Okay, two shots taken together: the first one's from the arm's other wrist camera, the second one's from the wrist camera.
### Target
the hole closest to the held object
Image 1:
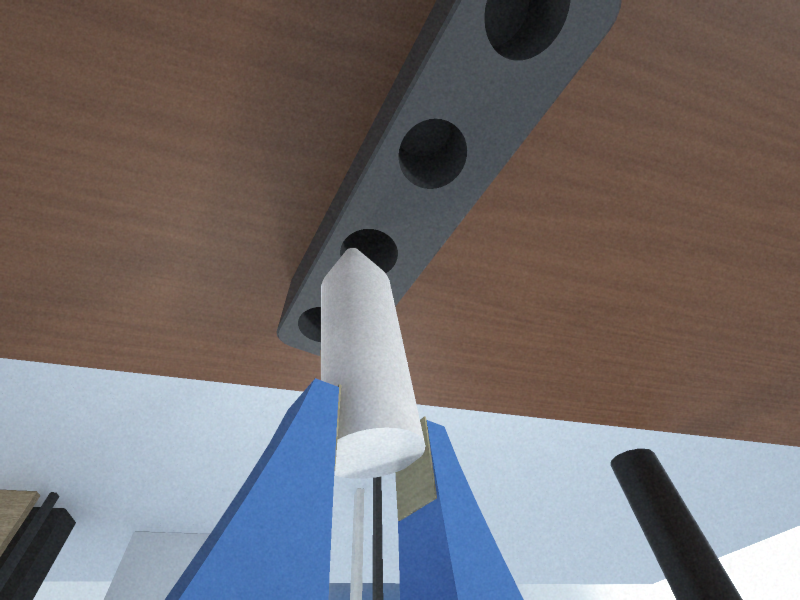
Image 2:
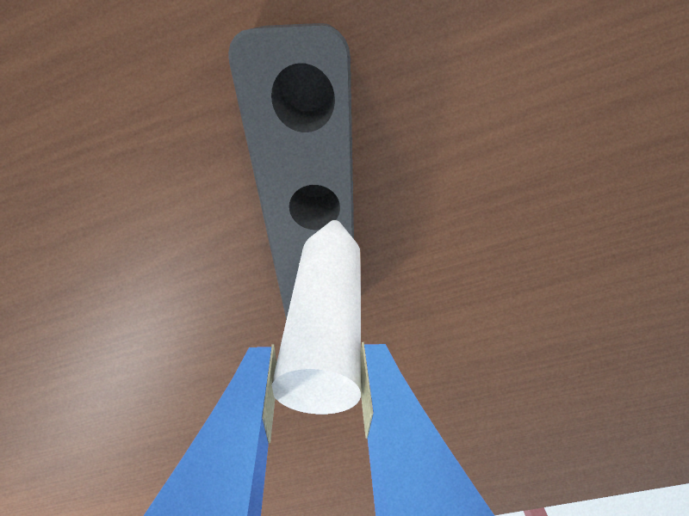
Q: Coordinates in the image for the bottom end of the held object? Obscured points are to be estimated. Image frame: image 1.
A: [352, 254]

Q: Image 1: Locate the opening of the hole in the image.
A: [369, 254]

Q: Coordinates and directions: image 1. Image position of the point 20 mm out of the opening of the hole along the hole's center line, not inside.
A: [368, 281]

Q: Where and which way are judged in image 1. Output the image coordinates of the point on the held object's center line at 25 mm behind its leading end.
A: [356, 293]

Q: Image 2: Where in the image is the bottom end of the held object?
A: [334, 225]

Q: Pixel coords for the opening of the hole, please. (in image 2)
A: [314, 208]

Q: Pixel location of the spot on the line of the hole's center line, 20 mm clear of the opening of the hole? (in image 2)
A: [314, 229]

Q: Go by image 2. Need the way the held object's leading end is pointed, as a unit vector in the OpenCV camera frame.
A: [0.04, -0.64, 0.77]

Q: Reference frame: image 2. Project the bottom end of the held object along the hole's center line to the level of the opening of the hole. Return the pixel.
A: [334, 213]

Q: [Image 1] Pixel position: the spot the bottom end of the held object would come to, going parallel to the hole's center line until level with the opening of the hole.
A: [353, 239]

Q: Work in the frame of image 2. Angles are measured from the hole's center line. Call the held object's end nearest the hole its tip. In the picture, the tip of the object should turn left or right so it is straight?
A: left

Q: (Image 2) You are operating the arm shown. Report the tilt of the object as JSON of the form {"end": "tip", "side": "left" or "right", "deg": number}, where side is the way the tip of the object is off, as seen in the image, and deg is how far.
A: {"end": "tip", "side": "right", "deg": 6}

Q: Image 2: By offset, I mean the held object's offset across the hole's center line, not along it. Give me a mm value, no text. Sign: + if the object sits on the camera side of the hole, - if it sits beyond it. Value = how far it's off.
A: -3.2

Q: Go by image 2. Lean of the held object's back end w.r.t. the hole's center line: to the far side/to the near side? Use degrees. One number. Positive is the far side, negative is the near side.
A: 2

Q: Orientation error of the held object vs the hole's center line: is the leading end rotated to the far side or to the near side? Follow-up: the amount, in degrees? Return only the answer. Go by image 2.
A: 2° to the near side

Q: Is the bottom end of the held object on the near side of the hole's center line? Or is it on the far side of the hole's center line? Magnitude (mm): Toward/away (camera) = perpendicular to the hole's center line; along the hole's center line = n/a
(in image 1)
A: 7.4 mm to the near side

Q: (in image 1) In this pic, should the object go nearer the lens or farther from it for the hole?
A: Farther
